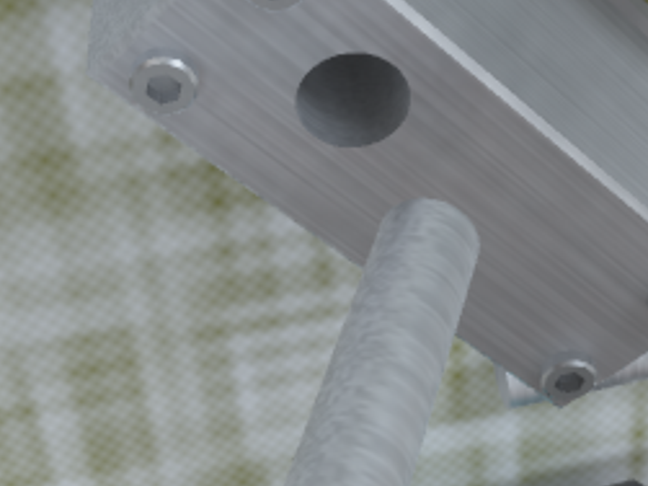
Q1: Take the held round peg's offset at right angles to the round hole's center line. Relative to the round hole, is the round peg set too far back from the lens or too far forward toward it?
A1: Too far back from the lens, 7.3 mm.
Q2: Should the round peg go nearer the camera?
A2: Yes
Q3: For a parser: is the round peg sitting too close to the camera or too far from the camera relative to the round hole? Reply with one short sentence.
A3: It is too far from the camera.
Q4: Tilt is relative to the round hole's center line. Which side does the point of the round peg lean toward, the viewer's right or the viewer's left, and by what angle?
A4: The viewer's right, 16°
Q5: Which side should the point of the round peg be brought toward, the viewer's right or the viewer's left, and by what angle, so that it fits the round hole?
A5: The viewer's left, 16°
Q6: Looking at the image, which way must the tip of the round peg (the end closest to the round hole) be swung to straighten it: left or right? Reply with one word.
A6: left
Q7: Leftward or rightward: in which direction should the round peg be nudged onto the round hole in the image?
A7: Leftward
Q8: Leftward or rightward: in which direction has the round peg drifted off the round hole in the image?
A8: Rightward
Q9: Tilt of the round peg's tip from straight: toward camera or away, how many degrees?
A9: Away, 6°
